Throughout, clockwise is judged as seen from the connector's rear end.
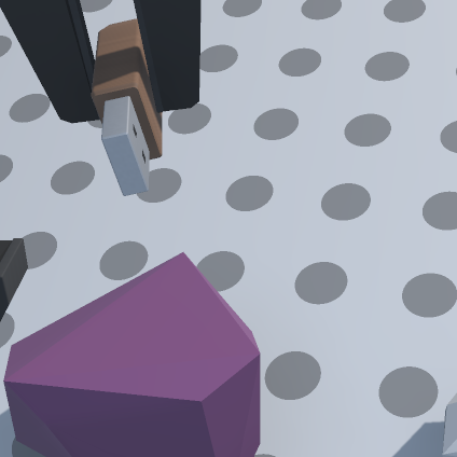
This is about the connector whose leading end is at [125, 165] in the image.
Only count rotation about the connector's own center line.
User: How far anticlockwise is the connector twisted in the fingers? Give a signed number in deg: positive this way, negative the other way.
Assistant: -6
